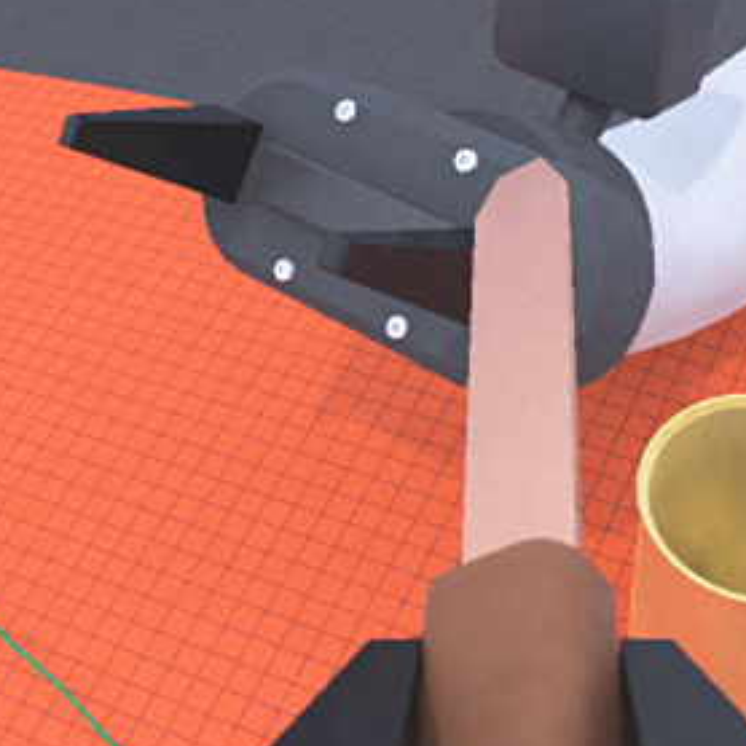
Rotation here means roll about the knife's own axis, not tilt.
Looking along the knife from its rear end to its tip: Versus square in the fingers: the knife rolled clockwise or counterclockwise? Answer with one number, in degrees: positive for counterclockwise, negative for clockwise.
31
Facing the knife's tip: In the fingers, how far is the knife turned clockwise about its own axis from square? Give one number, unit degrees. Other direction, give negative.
31
